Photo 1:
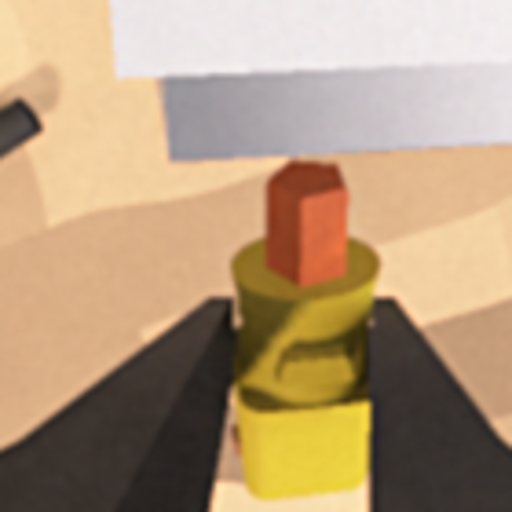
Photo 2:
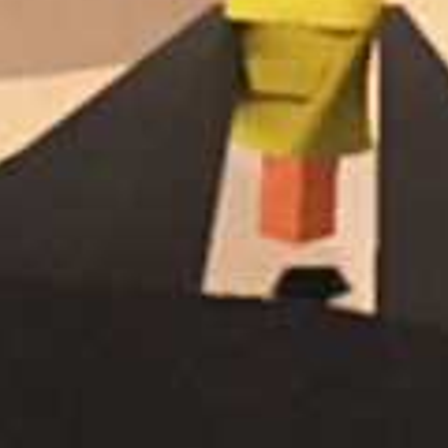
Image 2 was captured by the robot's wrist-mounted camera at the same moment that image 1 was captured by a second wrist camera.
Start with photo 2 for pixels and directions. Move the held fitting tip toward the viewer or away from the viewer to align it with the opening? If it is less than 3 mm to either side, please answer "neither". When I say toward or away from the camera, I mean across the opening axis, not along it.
neither
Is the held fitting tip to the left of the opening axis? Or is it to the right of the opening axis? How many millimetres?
Left, 1.7 mm
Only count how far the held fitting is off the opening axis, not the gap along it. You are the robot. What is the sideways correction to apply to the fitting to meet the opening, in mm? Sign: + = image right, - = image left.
+1.7 mm
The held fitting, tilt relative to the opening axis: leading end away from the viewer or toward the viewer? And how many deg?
Toward, 9.4°
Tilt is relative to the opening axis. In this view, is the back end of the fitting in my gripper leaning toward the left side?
No
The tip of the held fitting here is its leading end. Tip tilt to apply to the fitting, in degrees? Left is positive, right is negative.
-3.1°
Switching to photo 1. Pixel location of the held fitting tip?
[309, 177]
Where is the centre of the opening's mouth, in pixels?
[292, 104]
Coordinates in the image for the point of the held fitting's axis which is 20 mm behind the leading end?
[304, 330]
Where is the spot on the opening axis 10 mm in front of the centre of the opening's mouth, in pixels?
[294, 195]
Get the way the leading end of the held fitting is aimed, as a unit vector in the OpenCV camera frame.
[0.06, -0.82, -0.57]
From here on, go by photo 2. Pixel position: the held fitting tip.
[296, 232]
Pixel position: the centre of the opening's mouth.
[311, 284]
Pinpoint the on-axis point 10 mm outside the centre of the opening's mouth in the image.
[311, 208]
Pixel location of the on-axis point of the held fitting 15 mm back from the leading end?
[302, 105]
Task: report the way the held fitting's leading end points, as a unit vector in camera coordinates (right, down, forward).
[-0.06, 0.99, 0.14]
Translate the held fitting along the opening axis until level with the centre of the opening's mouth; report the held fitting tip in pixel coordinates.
[296, 289]
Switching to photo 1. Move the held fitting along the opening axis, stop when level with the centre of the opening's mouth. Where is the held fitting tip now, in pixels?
[308, 107]
